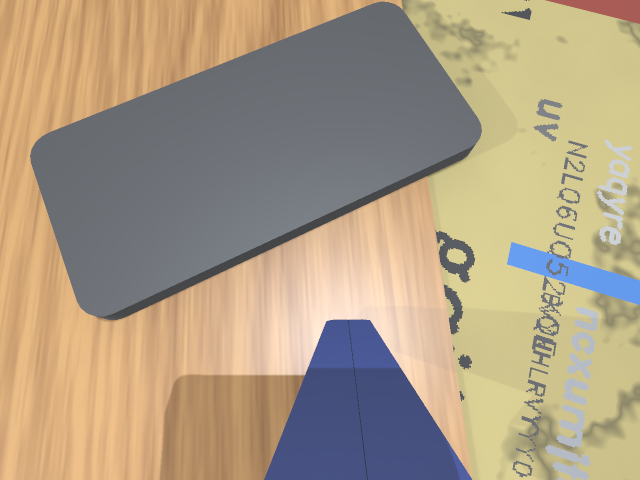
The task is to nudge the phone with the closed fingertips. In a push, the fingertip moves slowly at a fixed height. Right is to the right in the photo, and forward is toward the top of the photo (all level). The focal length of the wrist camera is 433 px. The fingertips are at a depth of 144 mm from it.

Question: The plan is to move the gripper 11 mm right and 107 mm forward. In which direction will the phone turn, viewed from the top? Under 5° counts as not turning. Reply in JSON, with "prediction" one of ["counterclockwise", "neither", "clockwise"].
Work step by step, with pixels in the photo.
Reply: The push goes from [347, 326] to [371, 58].
In the photo, it goes mostly up.
The center of mass is at [260, 146].
The push's line passes right of the center of mass.
Pushing up, right of the center of mass, turns it counterclockwise.
Answer: {"prediction": "counterclockwise"}
